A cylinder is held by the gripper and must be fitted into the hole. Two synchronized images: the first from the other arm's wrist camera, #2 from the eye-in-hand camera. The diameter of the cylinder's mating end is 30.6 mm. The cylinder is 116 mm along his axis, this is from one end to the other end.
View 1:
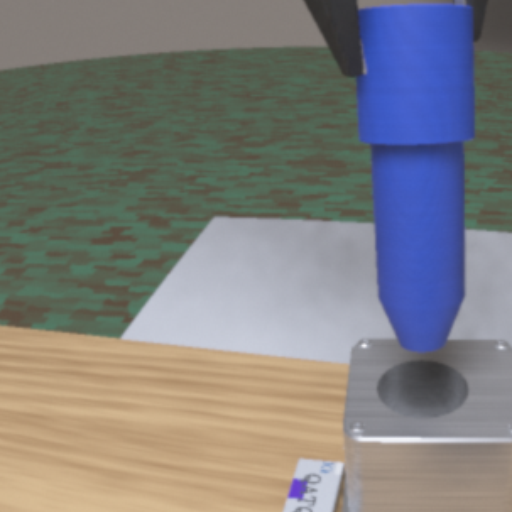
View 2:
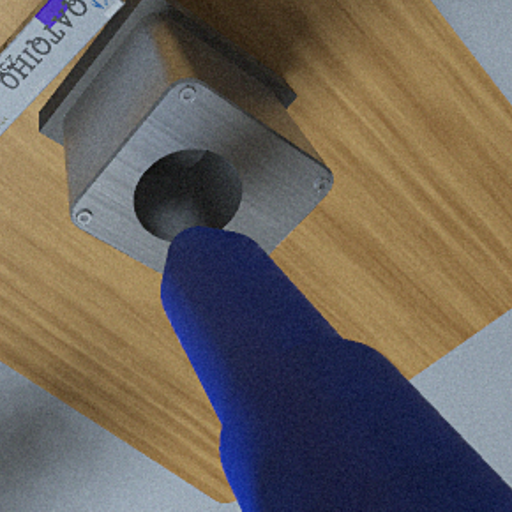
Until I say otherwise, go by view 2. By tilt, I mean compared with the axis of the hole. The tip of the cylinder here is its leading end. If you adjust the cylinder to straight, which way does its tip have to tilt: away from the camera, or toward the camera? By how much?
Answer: Toward the camera, 8.9 degrees

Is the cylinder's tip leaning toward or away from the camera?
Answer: It's leaning away from the camera.

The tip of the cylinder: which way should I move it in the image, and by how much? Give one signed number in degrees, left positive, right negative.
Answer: -8.6°

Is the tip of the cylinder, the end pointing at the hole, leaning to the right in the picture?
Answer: No

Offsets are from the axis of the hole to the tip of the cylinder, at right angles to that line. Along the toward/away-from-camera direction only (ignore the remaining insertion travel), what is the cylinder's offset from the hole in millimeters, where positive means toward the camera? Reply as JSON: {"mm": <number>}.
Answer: {"mm": -2}

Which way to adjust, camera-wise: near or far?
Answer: Near.

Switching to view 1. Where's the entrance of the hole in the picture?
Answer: (422, 387)

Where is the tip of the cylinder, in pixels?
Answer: (422, 342)

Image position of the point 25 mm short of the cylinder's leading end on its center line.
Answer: (421, 276)

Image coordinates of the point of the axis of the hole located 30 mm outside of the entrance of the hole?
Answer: (424, 323)

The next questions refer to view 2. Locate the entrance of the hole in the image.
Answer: (188, 197)

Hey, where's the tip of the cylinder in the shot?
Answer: (195, 253)

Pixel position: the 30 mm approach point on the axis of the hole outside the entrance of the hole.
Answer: (210, 257)

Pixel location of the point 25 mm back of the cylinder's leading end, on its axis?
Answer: (225, 297)

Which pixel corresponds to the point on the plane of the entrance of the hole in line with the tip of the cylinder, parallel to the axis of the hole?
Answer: (179, 205)

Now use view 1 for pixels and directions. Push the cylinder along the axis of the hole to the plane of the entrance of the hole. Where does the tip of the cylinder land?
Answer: (421, 394)

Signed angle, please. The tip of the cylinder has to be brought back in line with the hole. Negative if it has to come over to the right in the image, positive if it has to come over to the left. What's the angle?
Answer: 2.7°

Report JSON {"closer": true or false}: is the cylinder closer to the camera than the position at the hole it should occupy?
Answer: {"closer": true}

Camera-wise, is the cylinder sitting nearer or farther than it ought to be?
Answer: nearer
